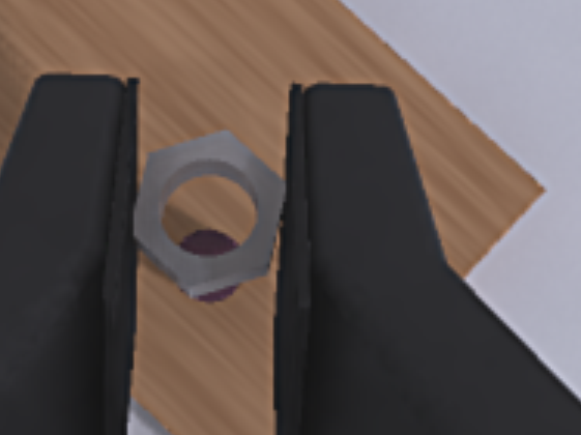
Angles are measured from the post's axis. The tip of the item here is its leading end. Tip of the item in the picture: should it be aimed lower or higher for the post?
higher

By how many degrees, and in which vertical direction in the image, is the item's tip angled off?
9° down

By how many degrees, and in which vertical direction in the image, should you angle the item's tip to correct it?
9° up

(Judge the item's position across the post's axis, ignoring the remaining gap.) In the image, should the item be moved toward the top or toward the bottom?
Bottom
